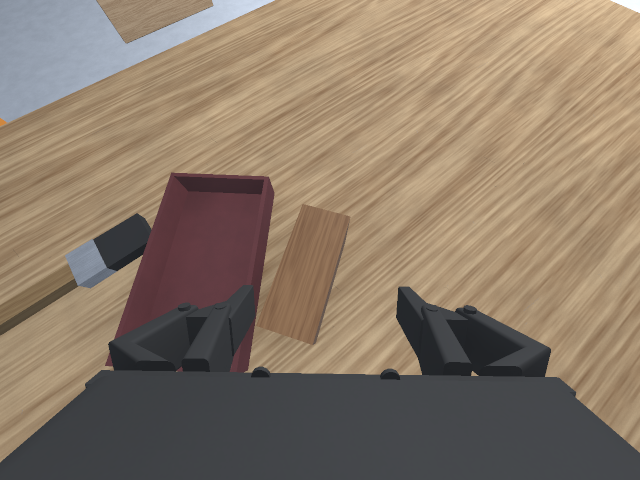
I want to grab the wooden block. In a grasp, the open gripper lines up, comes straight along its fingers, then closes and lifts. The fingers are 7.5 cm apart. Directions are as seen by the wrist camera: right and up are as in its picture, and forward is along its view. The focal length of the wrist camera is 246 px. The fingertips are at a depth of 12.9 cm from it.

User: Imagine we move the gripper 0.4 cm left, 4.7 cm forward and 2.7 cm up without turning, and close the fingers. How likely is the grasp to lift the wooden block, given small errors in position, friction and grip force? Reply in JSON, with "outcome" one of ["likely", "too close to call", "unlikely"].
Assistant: {"outcome": "too close to call"}

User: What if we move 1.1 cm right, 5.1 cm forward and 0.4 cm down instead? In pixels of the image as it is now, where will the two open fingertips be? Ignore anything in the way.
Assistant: (288, 289) and (390, 290)

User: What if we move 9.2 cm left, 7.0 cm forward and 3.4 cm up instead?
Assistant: (164, 238) and (256, 238)

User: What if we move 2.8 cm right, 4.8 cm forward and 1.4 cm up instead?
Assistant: (310, 266) and (414, 266)

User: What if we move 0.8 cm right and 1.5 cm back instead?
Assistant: (262, 309) and (423, 310)

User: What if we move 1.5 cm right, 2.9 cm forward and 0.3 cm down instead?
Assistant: (289, 294) and (406, 295)

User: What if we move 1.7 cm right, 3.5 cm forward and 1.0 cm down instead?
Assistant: (293, 303) and (406, 304)

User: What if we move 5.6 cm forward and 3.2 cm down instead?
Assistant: (274, 325) and (373, 326)

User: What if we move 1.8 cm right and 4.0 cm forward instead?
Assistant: (296, 286) and (405, 287)
